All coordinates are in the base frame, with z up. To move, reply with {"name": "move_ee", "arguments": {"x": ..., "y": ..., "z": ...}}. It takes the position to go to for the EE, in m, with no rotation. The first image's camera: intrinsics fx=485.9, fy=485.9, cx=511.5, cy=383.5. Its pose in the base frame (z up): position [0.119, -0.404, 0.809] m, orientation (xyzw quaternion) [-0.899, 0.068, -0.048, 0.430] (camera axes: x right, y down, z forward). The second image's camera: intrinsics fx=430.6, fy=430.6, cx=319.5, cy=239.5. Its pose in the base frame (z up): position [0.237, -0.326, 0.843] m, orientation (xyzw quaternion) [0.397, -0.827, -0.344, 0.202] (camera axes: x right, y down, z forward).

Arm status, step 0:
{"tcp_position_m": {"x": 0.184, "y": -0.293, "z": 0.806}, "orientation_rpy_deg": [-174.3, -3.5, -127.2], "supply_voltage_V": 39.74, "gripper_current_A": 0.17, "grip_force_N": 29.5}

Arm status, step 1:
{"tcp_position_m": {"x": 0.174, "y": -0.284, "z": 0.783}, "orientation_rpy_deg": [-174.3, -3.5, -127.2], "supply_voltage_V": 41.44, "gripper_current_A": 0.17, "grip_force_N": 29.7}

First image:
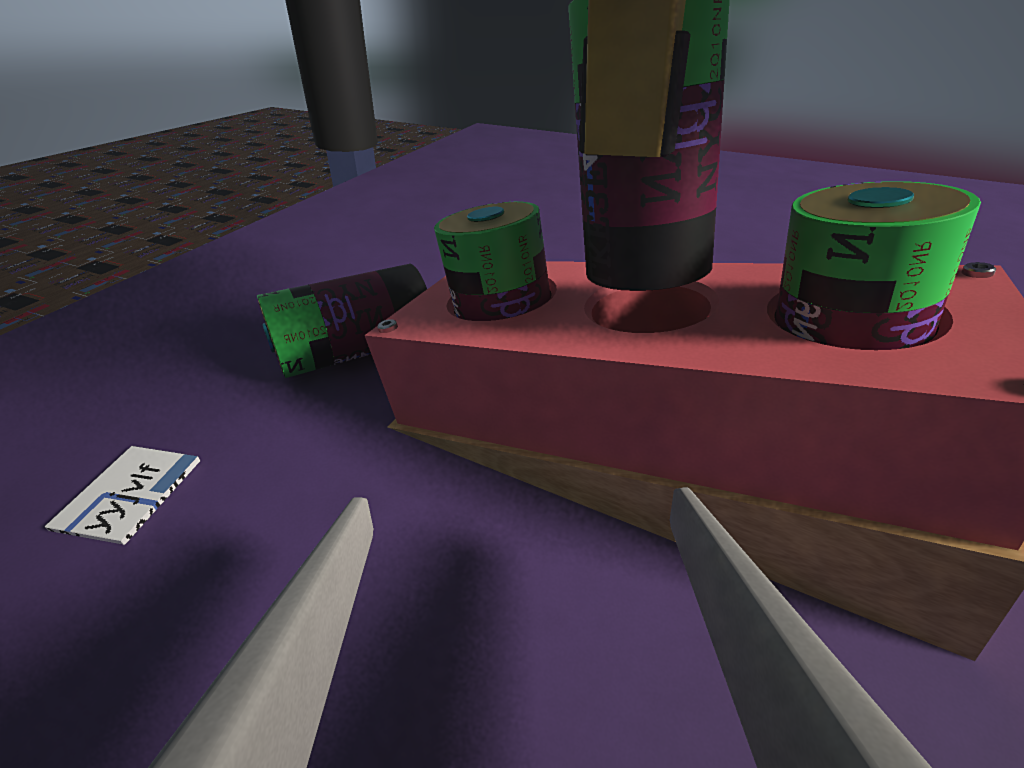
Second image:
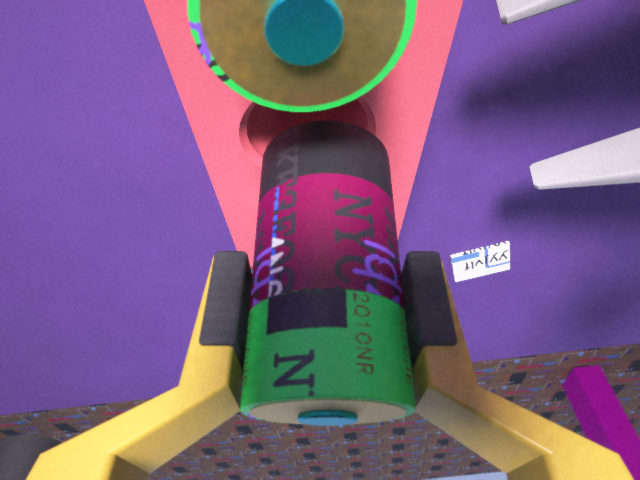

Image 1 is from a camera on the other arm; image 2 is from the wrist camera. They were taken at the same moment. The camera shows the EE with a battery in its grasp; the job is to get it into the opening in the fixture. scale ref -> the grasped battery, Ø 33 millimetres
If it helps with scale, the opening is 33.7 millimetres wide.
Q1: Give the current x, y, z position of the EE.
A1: {"x": 0.174, "y": -0.284, "z": 0.783}
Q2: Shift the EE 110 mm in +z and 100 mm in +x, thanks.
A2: {"name": "move_ee", "arguments": {"x": 0.274, "y": -0.284, "z": 0.893}}
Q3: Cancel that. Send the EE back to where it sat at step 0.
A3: {"name": "move_ee", "arguments": {"x": 0.184, "y": -0.293, "z": 0.806}}
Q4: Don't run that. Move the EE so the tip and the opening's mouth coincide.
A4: {"name": "move_ee", "arguments": {"x": 0.178, "y": -0.282, "z": 0.772}}
